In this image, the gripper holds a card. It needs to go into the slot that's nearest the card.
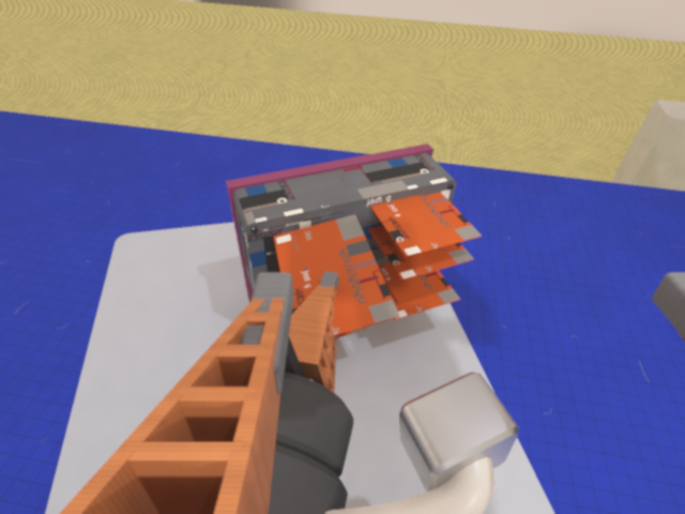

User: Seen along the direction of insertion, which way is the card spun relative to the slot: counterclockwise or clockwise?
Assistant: It's spun counterclockwise.
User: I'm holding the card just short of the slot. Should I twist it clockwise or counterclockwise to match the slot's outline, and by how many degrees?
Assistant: Clockwise, 9 degrees.
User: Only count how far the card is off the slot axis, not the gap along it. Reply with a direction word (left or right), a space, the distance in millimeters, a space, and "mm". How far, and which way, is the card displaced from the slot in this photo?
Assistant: right 5 mm
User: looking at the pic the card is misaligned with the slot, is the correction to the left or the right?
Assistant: to the left
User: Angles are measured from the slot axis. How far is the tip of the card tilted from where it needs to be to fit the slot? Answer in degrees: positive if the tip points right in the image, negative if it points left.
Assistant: +7°
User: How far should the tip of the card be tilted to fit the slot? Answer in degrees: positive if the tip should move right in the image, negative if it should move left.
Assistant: -7°
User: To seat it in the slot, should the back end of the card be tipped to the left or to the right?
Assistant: right
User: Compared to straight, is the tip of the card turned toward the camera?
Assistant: No
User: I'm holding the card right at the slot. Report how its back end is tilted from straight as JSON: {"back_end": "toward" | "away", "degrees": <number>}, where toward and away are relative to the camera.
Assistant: {"back_end": "toward", "degrees": 4}
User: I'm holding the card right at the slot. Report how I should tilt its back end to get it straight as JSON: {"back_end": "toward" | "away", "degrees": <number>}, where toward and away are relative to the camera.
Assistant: {"back_end": "away", "degrees": 4}
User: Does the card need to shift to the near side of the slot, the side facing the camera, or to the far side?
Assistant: near
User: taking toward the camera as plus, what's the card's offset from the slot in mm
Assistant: -2 mm
